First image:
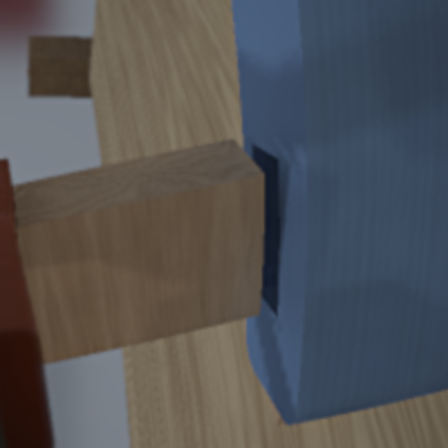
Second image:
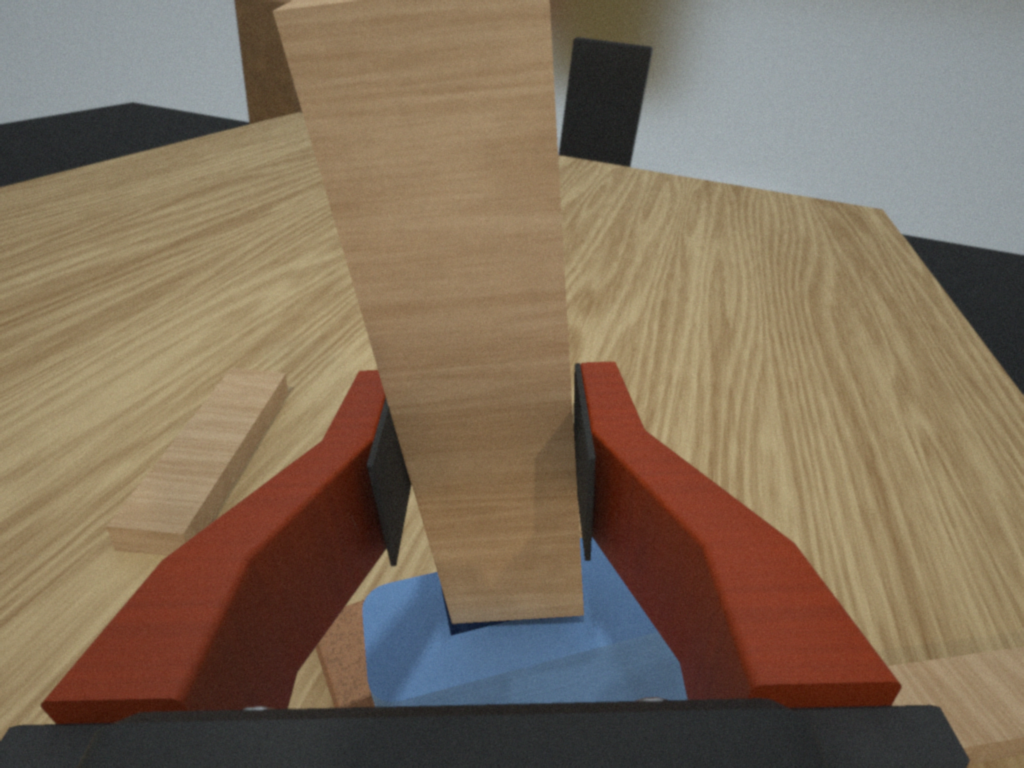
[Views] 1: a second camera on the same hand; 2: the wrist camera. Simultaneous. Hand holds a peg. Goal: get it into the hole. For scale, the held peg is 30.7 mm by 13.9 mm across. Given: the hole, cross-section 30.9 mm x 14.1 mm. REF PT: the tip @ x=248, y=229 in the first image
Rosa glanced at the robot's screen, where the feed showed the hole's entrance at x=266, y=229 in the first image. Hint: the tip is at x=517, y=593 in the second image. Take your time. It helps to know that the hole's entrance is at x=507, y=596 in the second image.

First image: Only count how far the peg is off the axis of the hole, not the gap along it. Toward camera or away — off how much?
4.0 mm toward the camera.
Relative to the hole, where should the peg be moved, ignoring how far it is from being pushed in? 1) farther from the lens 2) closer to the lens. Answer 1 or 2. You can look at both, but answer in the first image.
1
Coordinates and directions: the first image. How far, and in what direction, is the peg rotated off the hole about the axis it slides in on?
14.6 degrees clockwise
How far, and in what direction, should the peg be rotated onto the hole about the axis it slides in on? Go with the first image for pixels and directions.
14.6 degrees counterclockwise
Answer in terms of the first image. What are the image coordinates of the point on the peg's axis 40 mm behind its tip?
x=37, y=275
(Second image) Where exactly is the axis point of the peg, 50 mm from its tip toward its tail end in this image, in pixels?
x=492, y=442
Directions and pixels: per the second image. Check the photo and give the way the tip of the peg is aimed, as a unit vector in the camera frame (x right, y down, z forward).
[0.10, 0.78, 0.62]
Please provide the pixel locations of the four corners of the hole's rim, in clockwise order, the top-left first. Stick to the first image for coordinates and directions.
x=251, y=142, x=278, y=159, x=277, y=317, x=254, y=288
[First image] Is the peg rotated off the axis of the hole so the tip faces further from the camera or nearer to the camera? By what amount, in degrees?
further, 0.8 degrees
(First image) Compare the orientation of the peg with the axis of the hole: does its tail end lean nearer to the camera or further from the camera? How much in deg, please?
nearer, 0.8 degrees
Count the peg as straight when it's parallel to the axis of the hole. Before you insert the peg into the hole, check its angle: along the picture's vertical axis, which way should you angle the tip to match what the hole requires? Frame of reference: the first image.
Down
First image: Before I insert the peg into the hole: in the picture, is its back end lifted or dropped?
Dropped
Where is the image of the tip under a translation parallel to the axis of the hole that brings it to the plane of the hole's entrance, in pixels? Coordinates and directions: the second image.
x=518, y=605
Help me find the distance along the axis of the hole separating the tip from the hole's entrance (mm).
4.8 mm
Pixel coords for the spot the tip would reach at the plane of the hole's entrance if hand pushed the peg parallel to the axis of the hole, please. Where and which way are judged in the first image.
x=272, y=225
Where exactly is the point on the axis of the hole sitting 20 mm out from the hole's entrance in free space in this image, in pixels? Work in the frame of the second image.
x=502, y=541
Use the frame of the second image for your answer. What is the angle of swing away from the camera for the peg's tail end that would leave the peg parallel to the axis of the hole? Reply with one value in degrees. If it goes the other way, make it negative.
+3.3
